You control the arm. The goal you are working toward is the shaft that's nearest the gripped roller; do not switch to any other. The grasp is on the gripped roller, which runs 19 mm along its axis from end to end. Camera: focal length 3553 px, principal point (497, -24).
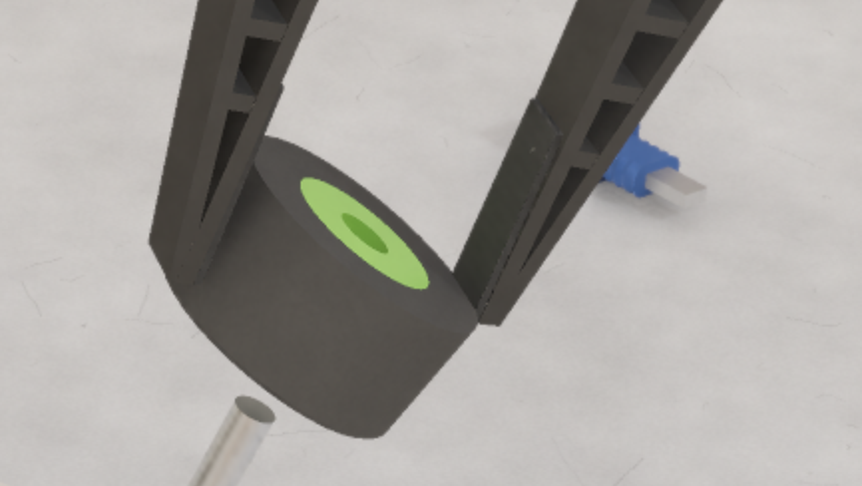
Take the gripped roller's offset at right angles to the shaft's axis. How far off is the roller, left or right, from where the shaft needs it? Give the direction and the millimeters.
2.3 mm left
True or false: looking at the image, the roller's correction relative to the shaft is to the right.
True
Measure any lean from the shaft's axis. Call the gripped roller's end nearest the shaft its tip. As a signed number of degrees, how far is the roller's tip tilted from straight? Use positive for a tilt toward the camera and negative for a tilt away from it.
+7.2°
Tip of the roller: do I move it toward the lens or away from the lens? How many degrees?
Away from the lens, 7.2°
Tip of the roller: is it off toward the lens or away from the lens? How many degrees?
Toward the lens, 7.2°
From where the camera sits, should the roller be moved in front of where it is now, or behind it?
behind
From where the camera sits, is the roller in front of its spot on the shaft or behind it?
in front
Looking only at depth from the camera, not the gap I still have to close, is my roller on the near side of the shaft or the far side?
It's on the near side.
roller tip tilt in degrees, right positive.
-10.9
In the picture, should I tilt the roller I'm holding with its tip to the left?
No
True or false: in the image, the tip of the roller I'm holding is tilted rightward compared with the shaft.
False
